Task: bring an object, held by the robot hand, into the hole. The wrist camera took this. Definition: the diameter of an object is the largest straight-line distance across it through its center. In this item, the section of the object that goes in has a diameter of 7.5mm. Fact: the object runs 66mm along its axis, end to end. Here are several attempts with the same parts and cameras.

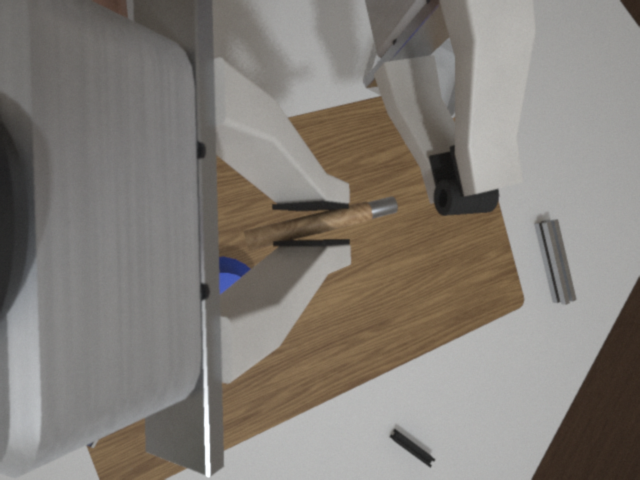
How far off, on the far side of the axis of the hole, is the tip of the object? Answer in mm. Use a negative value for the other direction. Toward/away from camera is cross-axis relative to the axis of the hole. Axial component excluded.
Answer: 0

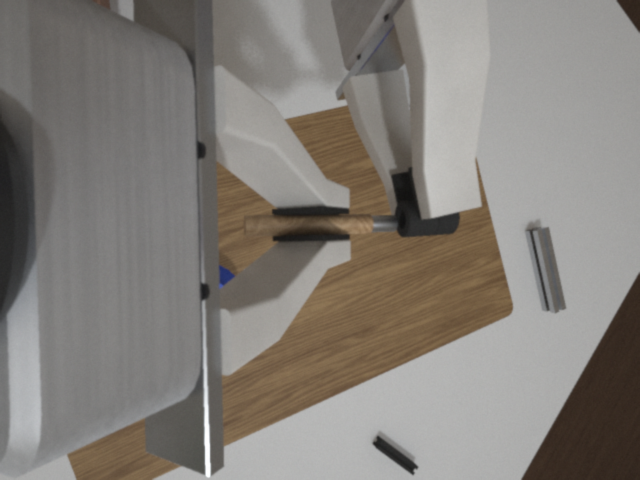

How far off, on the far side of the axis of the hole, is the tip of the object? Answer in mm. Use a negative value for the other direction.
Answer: 2

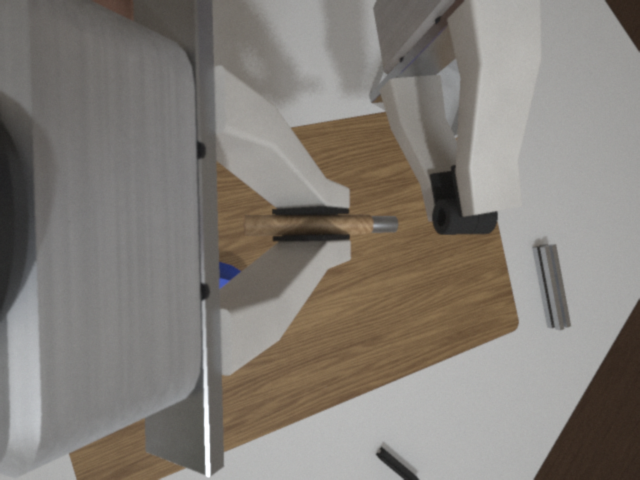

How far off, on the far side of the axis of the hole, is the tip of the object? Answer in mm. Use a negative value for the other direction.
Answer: 3

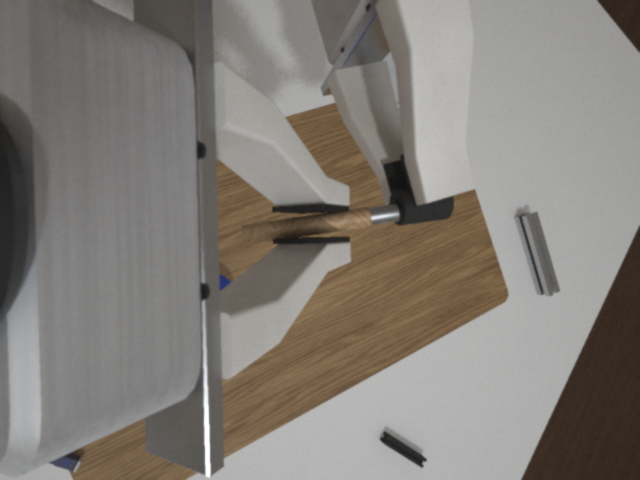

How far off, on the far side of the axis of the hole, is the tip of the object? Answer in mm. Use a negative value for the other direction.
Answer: -6

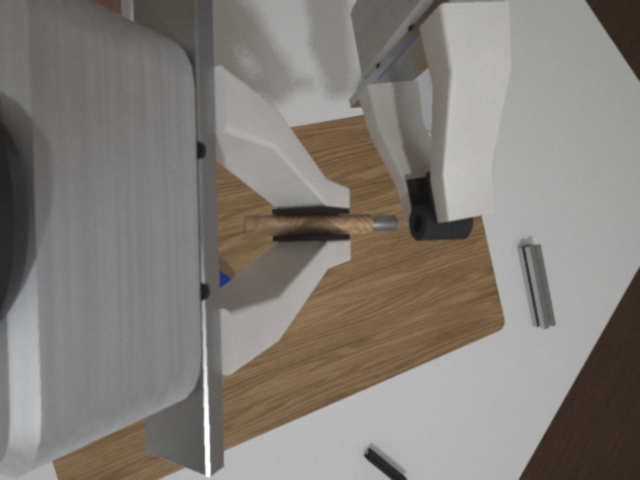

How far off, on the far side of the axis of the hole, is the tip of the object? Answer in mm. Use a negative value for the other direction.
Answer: 0

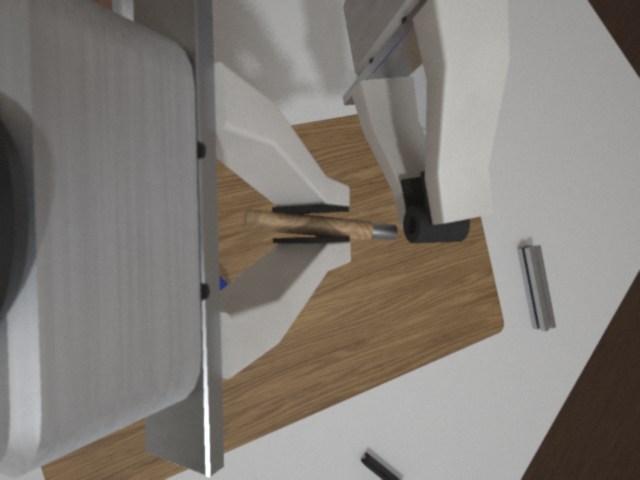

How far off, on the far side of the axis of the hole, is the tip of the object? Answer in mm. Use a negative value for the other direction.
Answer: 7

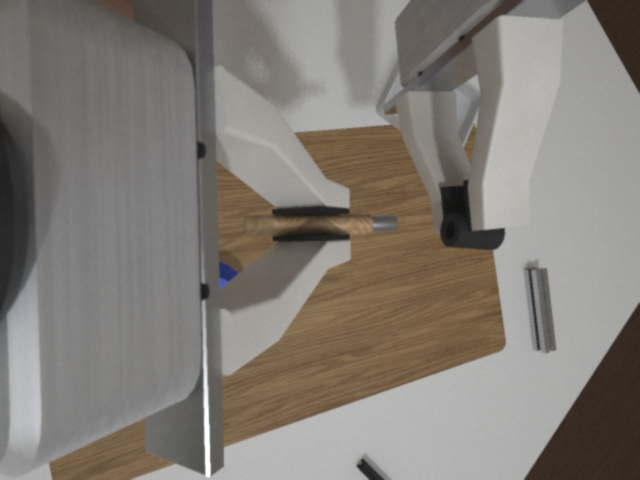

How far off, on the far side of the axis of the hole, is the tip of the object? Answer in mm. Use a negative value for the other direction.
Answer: 3
